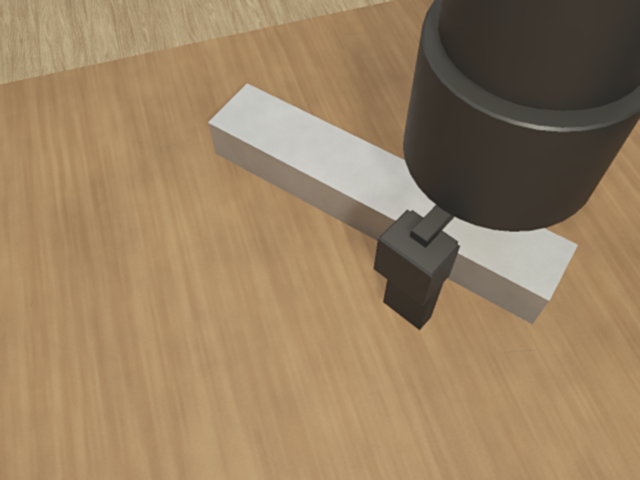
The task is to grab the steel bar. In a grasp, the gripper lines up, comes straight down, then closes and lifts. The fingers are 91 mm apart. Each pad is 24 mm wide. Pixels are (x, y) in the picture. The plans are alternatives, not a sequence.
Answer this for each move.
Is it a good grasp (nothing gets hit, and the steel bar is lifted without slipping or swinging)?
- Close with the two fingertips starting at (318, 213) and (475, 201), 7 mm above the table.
No
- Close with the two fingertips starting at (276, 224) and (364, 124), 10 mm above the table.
No
